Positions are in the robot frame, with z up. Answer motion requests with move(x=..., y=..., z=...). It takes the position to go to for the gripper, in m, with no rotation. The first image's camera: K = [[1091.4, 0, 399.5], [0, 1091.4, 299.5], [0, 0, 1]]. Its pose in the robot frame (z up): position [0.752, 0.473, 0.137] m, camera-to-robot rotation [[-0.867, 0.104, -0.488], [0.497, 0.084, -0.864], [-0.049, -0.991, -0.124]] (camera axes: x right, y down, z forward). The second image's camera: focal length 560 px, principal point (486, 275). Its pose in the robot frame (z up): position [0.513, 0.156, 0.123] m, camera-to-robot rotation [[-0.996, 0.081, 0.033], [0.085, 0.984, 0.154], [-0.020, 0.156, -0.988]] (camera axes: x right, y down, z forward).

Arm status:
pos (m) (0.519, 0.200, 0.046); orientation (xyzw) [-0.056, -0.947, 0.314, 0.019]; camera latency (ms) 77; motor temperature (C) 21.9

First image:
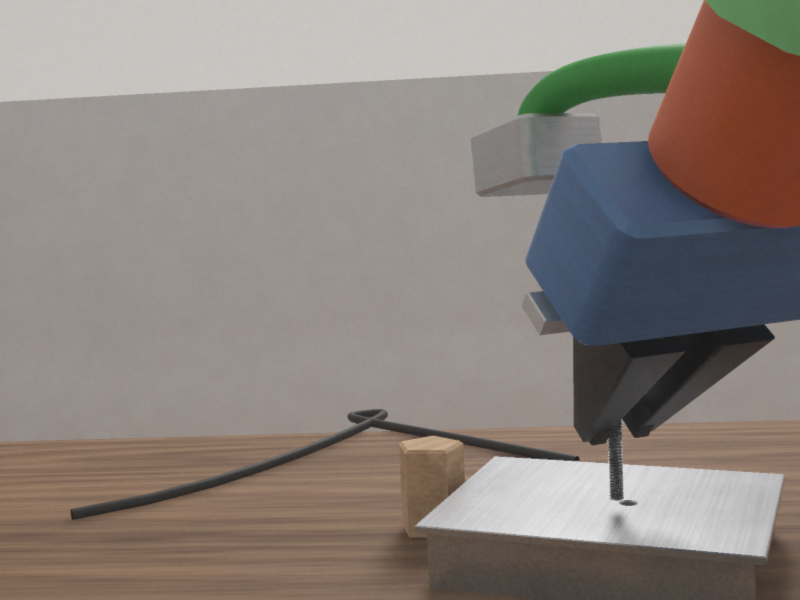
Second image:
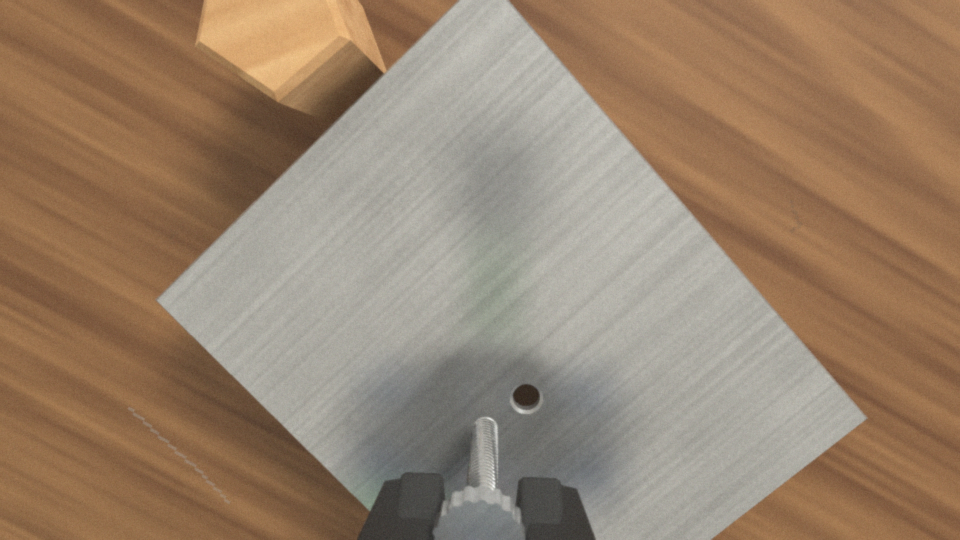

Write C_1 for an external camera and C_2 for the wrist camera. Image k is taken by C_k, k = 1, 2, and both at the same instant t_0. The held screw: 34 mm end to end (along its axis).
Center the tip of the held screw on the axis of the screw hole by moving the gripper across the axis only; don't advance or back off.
move(x=0.511, y=0.196, z=0.046)
